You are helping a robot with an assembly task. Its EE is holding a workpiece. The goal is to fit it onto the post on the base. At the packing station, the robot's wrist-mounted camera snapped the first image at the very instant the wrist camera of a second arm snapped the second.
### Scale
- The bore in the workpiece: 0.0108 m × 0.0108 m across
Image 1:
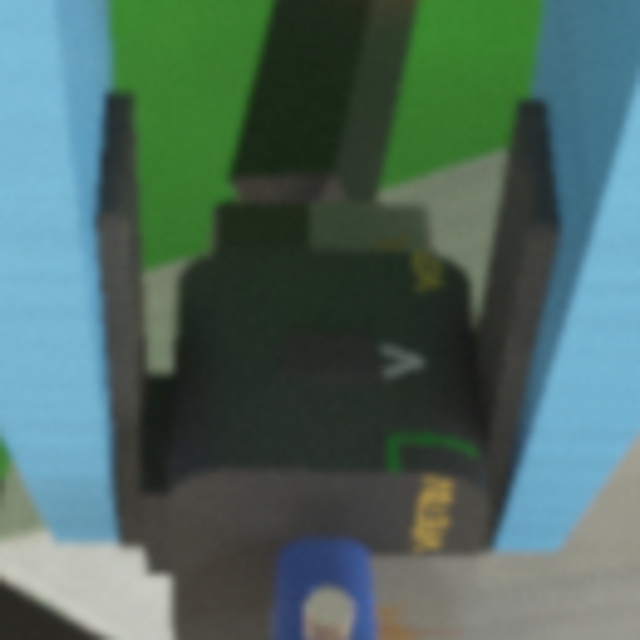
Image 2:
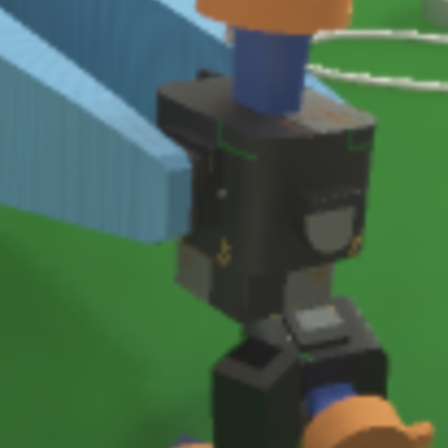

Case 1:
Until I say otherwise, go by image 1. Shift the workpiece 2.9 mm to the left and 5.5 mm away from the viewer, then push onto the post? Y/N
No. Tilt the workpiece's tail end 10.1 deg to the left and 8.8 deg away from the viewer, pivoting on its leading end. Turn it 20.9 deg anticlockwise, as seen from its tail end. Then make that move, and push it straight on.
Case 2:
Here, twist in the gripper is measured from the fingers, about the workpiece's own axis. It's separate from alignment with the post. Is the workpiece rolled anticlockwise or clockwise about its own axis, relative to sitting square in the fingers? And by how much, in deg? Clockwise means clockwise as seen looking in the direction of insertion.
0.0 deg
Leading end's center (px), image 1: (317, 272)
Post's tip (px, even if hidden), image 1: (294, 227)
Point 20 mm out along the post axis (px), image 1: (251, 414)
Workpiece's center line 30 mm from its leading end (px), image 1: (321, 563)
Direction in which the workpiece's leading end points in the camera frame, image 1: [0.01, -0.82, 0.58]
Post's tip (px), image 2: (255, 352)
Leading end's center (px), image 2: (253, 292)
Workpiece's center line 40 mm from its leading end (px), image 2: (270, 46)
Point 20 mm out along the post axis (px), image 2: (254, 251)
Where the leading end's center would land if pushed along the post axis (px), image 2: (253, 329)
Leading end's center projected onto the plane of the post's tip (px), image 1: (333, 202)
